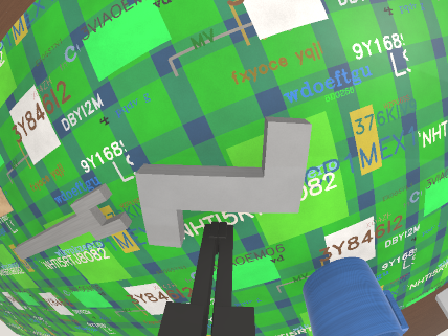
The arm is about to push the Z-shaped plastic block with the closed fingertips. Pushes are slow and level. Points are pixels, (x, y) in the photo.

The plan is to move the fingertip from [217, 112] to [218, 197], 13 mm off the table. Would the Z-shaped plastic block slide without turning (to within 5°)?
Yes
